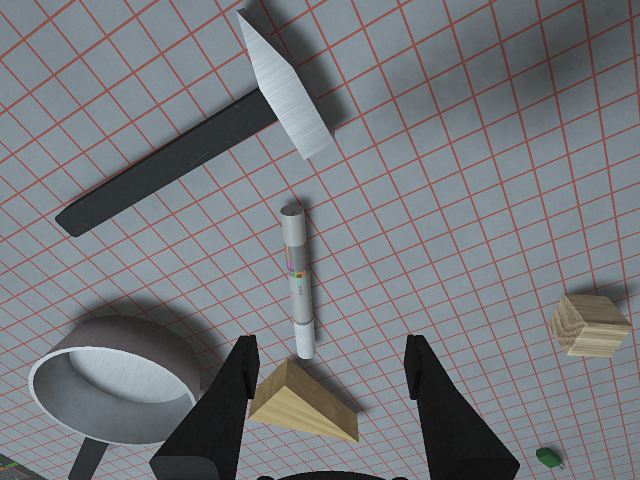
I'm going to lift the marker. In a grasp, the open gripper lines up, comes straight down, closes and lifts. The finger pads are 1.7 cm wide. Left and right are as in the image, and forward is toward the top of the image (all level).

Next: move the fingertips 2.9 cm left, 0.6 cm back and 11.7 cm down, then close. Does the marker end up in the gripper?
No.

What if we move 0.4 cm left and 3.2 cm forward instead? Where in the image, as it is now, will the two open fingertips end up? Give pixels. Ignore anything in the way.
(238, 286) and (404, 285)

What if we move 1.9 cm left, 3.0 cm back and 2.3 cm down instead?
(232, 351) and (351, 351)

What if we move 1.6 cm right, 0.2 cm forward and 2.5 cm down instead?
(302, 302) and (434, 301)

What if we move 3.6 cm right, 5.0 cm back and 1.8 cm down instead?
(343, 388) and (459, 388)
